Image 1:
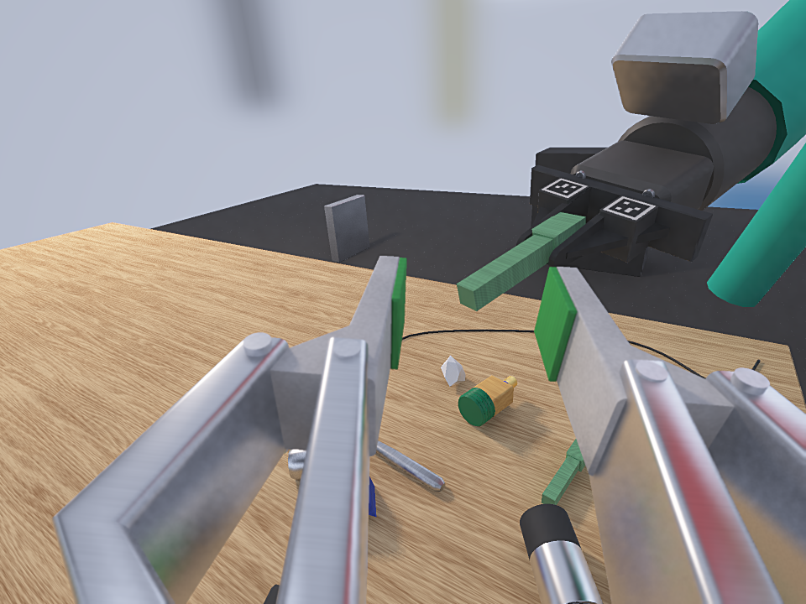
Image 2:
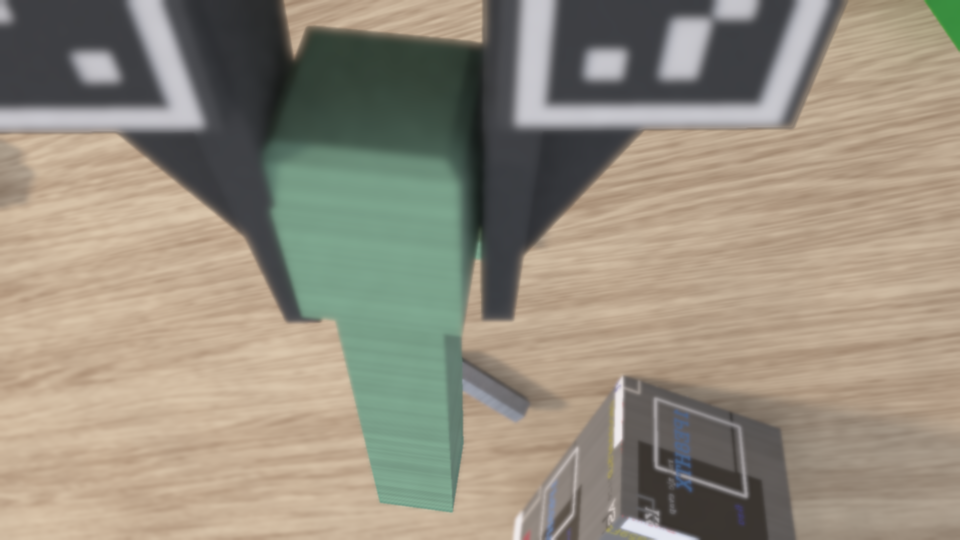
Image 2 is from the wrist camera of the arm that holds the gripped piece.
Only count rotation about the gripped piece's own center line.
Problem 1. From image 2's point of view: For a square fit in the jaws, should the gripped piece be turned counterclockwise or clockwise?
counterclockwise
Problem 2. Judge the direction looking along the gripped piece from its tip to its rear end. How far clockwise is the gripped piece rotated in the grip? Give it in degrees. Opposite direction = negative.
-9
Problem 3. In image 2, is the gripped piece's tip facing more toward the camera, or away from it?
away
